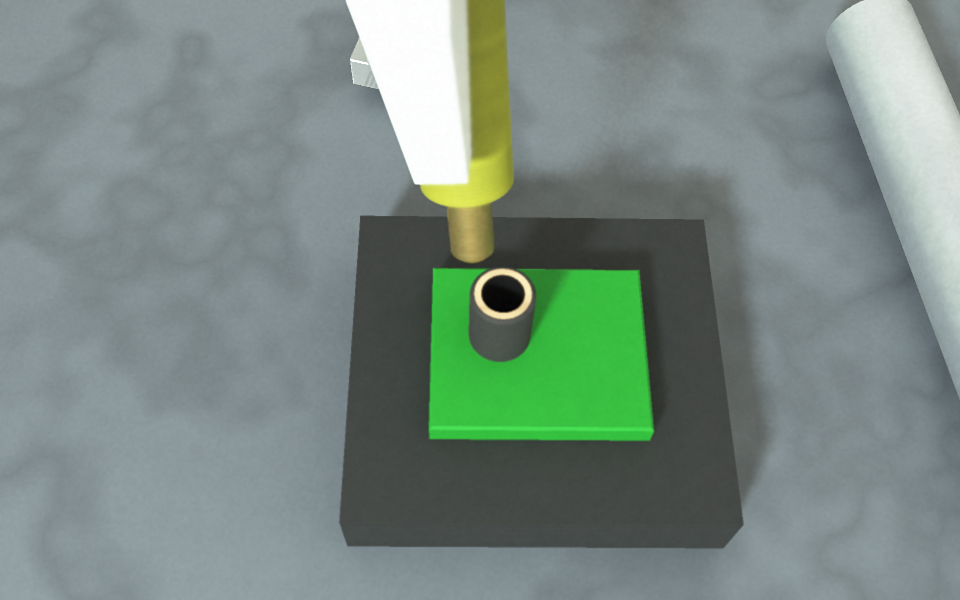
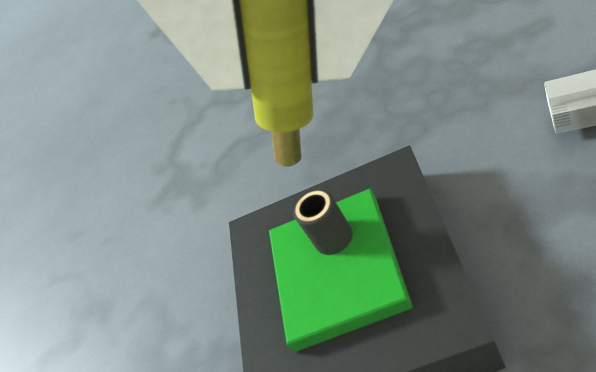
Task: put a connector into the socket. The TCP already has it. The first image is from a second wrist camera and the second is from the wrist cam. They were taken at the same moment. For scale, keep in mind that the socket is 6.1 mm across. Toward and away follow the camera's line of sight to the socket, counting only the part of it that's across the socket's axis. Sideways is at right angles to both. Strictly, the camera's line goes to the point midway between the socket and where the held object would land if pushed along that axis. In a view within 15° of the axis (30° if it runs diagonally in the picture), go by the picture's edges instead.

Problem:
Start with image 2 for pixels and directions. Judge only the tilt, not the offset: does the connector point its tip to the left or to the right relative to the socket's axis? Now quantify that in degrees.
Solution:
Left, 22°
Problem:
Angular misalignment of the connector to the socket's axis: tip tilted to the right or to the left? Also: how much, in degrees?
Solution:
Left, 22°
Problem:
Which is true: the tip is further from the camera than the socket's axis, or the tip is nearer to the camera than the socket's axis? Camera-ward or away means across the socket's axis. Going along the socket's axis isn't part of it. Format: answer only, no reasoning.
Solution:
Further
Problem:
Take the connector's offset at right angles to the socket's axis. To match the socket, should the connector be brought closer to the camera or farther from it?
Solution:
Closer
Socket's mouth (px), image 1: [503, 293]
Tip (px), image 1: [473, 253]
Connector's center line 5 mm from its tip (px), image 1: [470, 221]
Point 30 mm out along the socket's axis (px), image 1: [514, 160]
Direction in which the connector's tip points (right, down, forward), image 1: [0.06, 0.77, 0.64]
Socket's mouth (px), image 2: [312, 205]
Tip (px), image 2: [288, 160]
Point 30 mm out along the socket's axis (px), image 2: [247, 106]
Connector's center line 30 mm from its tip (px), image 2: [275, 23]
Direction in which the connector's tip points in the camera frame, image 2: [0.06, 0.77, 0.64]
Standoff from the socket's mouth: 10.5 mm
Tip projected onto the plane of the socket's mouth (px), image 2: [308, 192]
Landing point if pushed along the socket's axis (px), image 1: [471, 294]
